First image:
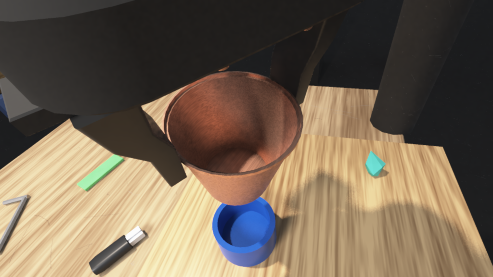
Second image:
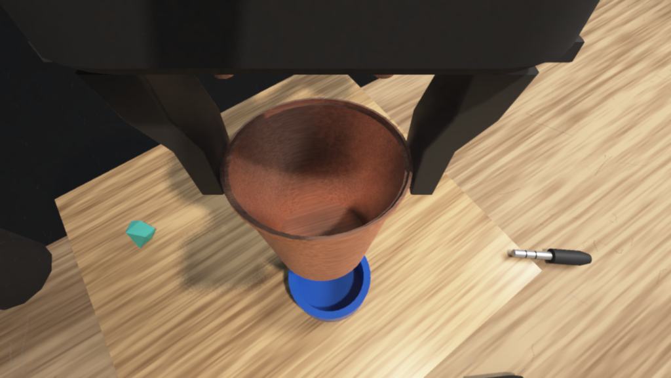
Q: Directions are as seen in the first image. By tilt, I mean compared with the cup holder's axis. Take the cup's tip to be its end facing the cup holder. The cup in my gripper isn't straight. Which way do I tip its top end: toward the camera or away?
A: Away from the camera.

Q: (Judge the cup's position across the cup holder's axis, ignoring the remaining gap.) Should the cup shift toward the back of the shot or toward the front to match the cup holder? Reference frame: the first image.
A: Toward the back

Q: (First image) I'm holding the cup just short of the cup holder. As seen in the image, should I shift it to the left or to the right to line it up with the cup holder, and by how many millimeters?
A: To the left, 3.8 mm

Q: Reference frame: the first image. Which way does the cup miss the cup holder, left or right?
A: right

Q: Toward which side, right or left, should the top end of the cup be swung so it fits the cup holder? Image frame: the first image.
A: left

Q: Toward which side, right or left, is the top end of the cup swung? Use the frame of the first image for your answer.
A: right
